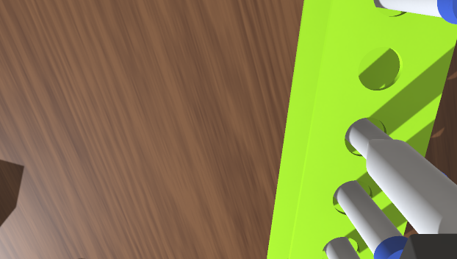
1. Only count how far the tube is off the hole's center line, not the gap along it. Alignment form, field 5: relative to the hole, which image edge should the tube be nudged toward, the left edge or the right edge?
Right edge
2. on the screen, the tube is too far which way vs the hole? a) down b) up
a
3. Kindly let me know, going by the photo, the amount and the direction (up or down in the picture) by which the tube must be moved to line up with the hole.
Up, 8 mm
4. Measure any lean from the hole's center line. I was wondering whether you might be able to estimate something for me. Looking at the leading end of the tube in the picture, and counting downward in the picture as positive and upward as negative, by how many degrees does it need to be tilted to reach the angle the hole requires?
+2°
